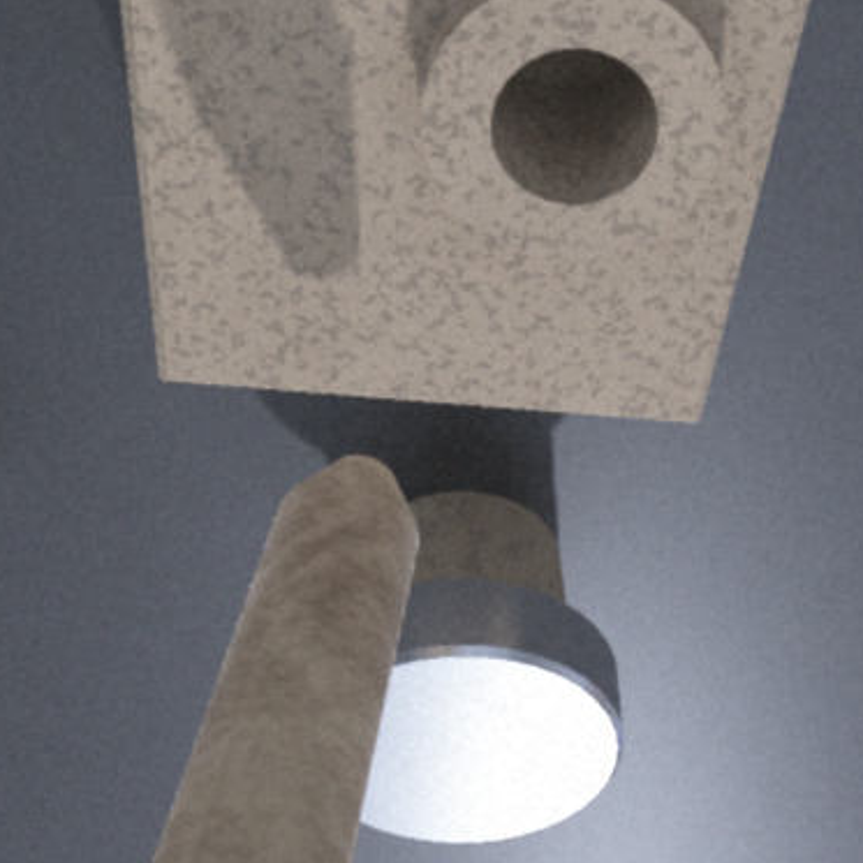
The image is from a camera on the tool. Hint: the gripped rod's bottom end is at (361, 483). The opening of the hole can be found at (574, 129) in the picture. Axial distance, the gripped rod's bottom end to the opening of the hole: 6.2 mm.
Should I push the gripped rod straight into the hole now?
No. Swing the gripped rod's back end 6° right and 7° away from the camera, pivoting on its tip. Shift the gripped rod 18 mm right and 35 mm towards the camera. Then guide it straight in.
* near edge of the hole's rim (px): (581, 48)
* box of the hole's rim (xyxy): [490, 48, 658, 204]
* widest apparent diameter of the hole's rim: 168 px
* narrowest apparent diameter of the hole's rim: 155 px
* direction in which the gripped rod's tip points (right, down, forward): [0.01, -0.63, 0.77]
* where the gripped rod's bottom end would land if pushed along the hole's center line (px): (365, 441)
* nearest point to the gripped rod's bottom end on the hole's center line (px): (578, 168)
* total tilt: 9°
